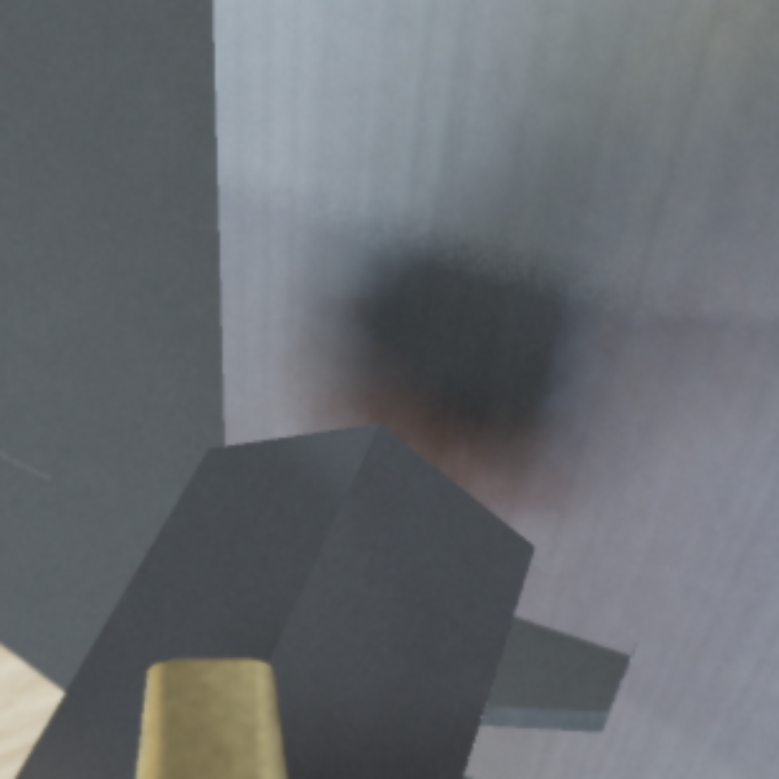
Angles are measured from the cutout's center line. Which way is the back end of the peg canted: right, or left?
It's canted right.

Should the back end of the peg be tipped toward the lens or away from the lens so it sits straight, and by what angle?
Away from the lens, 6°

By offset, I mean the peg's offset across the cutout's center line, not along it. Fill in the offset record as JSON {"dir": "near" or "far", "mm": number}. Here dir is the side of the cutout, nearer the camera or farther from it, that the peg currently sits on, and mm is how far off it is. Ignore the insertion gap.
{"dir": "near", "mm": 18.4}

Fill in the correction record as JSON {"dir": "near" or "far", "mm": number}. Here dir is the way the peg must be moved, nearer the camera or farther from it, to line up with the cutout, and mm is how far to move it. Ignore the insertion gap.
{"dir": "far", "mm": 18.4}

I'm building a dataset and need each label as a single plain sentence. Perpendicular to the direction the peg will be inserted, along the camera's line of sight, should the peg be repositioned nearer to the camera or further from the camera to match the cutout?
It should be repositioned further from the camera.

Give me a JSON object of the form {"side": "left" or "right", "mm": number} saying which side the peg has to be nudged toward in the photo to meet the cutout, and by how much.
{"side": "right", "mm": 11.9}
